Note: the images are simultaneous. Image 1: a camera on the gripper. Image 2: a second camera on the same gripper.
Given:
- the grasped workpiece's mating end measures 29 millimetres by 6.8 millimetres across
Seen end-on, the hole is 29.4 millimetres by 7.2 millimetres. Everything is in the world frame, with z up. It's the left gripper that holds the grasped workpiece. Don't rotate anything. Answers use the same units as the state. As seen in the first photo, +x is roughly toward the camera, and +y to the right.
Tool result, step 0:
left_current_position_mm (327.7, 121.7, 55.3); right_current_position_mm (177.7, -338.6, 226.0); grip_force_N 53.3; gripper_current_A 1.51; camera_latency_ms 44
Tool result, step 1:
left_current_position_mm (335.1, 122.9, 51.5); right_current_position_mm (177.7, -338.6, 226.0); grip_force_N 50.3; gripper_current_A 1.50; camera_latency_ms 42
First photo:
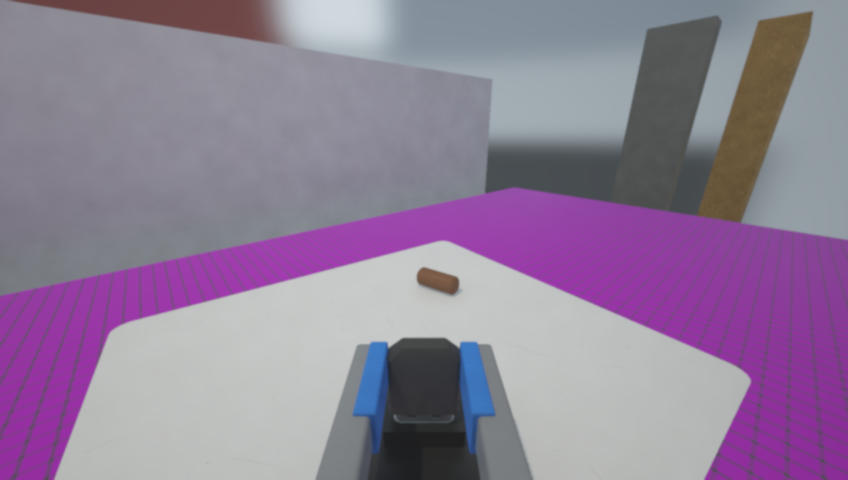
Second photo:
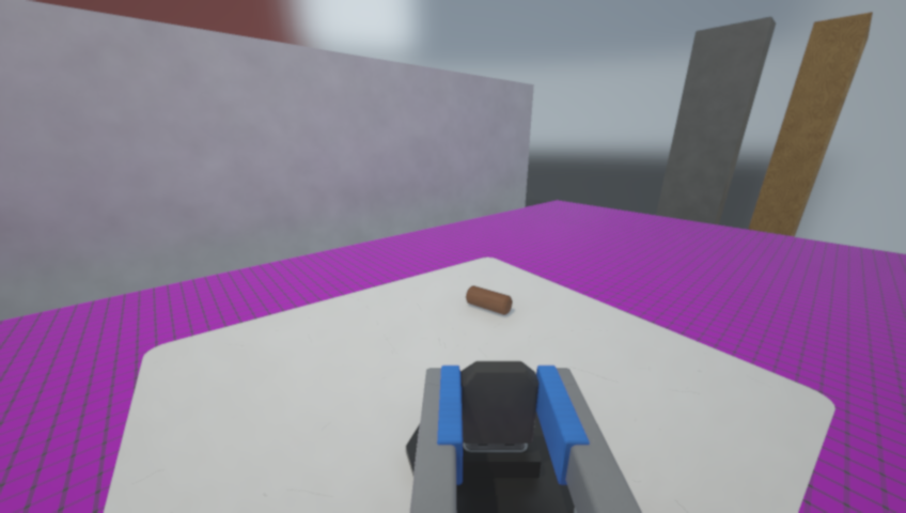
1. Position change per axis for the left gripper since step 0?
(7.4, 1.2, -3.8)
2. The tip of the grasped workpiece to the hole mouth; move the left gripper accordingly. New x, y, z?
(335.1, 122.9, 51.3)
